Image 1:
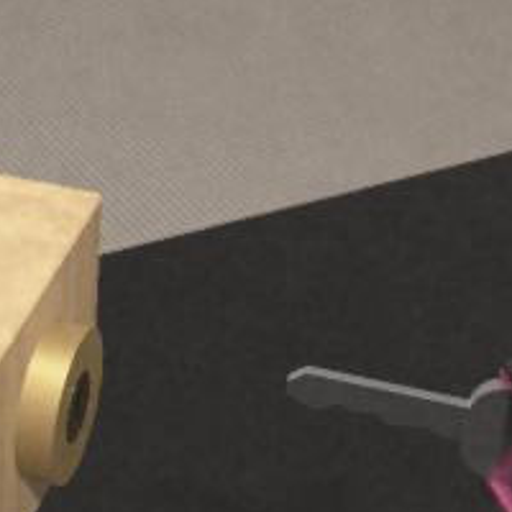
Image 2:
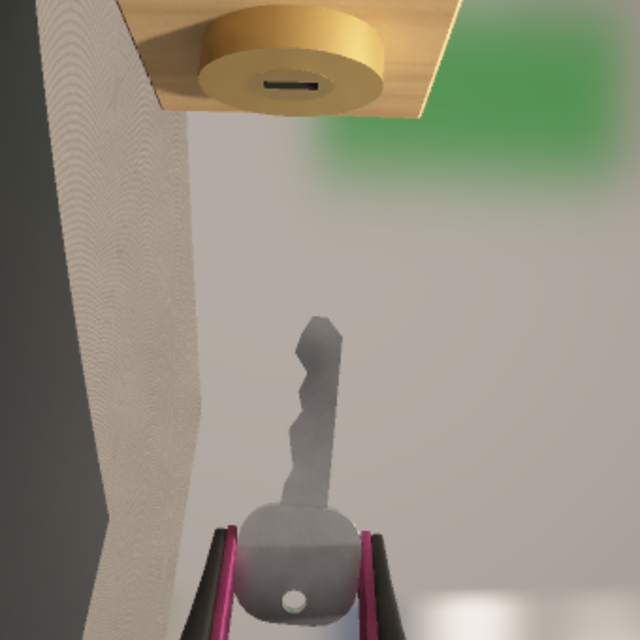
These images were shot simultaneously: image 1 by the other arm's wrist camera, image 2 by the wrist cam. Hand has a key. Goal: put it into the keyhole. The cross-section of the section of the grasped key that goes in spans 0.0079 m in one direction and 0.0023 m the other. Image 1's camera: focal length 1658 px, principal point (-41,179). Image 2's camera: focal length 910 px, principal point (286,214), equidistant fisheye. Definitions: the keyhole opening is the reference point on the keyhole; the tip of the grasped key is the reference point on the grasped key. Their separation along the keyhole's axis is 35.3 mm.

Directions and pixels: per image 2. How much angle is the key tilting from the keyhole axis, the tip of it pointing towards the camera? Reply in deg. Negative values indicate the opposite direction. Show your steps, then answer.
Tip at (320,316)
50 mm back along its center line: (293,611)
If it were straight, that would be at (307,618)
The difference has a component of 5.1 px further from the camera
At about 1.19 px/mm, that's 5.1 / 1.19 = 4.3 mm
Its tail end leans asin(4.3 / 50) = 5° that way, so its tip points nearer to the camera
Answer: 5
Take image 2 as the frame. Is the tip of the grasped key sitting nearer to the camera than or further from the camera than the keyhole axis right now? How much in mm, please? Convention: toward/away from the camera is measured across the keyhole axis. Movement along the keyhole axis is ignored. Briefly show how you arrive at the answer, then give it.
Image 2: tip at (320,316), keyhole at (290,85)
Image 1: tip at (287,383), keyhole at (78,406)
Let g be the gap along the axis, d the offset away from image 2's camera, and s the offset to the right in image 2
s ≈ 6.1 mm
In image 2 it looks 37.6 mm out along the axis: 0.93 g + 0.37 d - 0.01 s = 37.6
In image 1 it looks -13.0 mm across the axis (down is positive): -0.63 d - 0.77 s = -13.0
Solving: g = 35.3 mm, d = 13.2 mm
Answer: 13.2 mm further
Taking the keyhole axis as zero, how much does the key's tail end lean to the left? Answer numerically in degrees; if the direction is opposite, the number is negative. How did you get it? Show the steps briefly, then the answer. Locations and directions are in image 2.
Tip at (320,316)
50 mm back along its center line: (293,611)
If it were straight, that would be at (307,618)
The difference has a component of 14.9 px to the left
At about 6.09 px/mm, that's 14.9 / 6.09 = 2.4 mm
Its tail end leans asin(2.4 / 50) = 3° that way, so its tip points to the right
Answer: 3
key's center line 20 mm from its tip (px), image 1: (399,407)
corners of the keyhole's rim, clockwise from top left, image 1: (81,383), (80,420), (74,430), (76,392)
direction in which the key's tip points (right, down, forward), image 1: [-0.96, -0.19, 0.23]
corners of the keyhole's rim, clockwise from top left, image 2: (263,81), (317,82), (317,89), (264,88)
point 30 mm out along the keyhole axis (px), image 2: (282,270)
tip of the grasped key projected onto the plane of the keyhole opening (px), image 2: (326,114)
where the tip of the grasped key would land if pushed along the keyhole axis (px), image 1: (101,340)
